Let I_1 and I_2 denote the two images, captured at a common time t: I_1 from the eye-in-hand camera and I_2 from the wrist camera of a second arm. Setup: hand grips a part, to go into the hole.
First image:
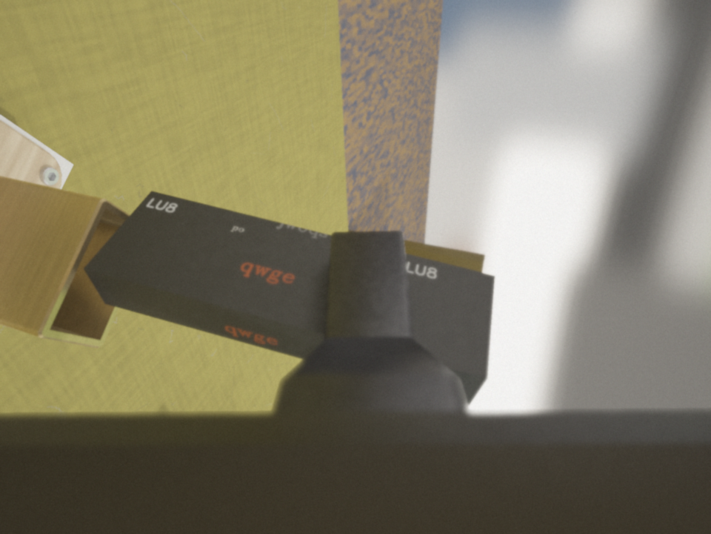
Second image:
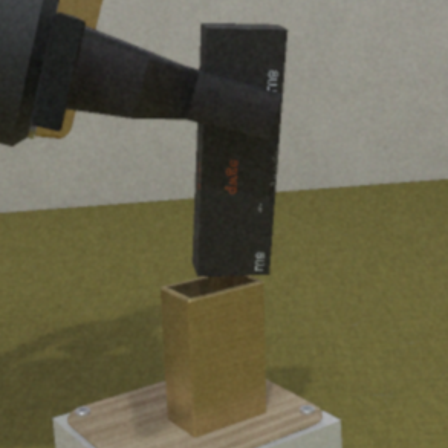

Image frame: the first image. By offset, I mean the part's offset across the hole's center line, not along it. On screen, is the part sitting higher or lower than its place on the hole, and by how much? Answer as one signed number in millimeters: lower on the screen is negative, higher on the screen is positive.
+6.9 mm

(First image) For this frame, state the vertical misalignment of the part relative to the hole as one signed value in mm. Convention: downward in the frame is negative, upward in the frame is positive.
+6.9 mm

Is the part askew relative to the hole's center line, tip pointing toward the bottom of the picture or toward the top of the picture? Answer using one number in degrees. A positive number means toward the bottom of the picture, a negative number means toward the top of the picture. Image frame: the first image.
0

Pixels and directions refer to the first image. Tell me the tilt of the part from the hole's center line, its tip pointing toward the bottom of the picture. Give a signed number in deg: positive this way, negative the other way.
0

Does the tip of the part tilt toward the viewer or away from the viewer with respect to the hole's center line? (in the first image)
Toward

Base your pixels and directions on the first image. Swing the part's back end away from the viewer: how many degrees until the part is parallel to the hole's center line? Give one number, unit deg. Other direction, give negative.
-7

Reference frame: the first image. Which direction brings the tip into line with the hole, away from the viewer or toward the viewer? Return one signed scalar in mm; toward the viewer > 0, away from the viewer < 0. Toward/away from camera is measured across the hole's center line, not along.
0.4

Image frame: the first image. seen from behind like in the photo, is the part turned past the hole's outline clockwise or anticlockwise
clockwise

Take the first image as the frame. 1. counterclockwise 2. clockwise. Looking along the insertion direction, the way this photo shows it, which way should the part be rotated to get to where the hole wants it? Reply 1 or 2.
1
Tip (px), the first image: (128, 245)
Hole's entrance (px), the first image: (102, 276)
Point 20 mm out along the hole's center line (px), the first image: (194, 301)
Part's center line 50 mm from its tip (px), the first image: (384, 312)
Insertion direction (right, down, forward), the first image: [-0.95, -0.21, 0.23]
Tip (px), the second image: (230, 268)
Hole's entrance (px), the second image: (212, 284)
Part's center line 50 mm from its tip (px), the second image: (240, 94)
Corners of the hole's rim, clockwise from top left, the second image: (166, 287), (232, 271), (257, 281), (190, 298)
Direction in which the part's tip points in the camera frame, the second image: [-0.04, 0.92, 0.39]
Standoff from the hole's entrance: 3.0 mm
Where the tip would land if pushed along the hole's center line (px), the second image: (230, 278)
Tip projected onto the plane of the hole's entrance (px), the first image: (115, 242)

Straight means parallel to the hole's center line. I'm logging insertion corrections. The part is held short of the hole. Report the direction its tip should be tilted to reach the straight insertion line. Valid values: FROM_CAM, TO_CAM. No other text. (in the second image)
TO_CAM

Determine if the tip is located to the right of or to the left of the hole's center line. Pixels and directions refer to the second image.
Right
